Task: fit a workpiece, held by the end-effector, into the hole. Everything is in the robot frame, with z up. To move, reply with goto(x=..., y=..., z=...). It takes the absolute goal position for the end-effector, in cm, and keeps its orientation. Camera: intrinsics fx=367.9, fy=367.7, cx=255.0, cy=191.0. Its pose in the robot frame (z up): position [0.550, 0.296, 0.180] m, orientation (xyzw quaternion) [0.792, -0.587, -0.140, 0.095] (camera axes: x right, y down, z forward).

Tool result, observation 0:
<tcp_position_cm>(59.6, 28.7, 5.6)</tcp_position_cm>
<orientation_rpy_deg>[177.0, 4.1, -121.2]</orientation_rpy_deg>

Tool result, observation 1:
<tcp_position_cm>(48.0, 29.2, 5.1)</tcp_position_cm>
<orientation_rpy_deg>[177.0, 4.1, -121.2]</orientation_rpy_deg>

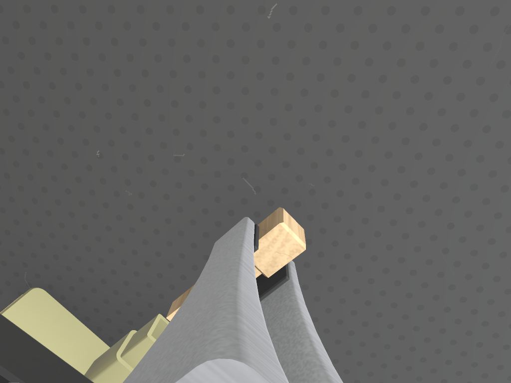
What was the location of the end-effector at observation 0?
(59.6, 28.7, 5.6)

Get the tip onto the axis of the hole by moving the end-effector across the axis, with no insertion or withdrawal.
goto(x=47.8, y=28.9, z=4.8)

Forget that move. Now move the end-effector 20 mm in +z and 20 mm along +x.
goto(x=50.0, y=29.2, z=7.1)

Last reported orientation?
[177.0, 4.1, -121.2]
